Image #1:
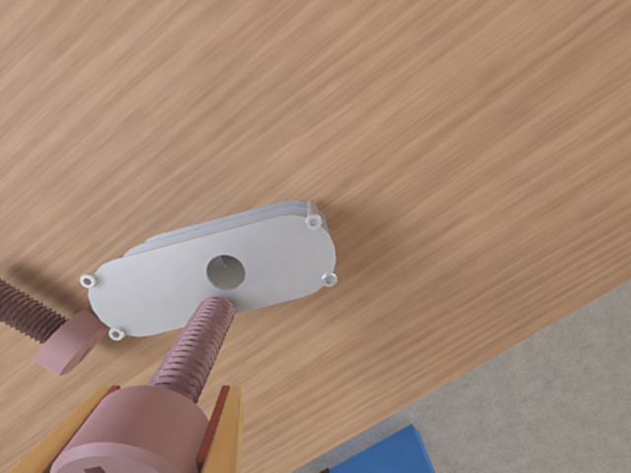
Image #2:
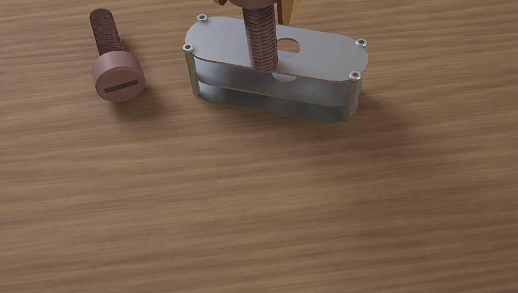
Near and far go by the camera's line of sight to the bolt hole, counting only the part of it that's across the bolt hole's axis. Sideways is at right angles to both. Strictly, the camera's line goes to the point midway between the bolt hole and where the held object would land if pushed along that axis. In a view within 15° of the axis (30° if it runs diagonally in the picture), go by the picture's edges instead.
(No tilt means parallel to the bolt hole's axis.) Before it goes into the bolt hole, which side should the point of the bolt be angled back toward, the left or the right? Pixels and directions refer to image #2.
It should be angled back toward the left.
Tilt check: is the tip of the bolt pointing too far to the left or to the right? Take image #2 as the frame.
right
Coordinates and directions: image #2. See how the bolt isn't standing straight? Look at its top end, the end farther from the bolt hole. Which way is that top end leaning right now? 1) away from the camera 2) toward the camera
2
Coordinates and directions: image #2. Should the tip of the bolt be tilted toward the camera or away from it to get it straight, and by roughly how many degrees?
Toward the camera, 2.8°
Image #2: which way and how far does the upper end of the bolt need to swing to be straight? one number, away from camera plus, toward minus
+2.8°
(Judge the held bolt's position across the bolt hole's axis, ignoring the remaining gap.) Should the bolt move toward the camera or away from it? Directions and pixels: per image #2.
away
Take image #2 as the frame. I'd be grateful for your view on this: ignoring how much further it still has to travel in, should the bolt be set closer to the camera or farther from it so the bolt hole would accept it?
farther
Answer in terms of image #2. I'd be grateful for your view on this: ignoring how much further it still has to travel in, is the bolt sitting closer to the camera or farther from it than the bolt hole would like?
closer
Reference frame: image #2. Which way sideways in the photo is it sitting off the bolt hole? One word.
left
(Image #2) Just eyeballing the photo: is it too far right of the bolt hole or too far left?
It's too far left.
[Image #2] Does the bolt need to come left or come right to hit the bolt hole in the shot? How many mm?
Right, 12.4 mm
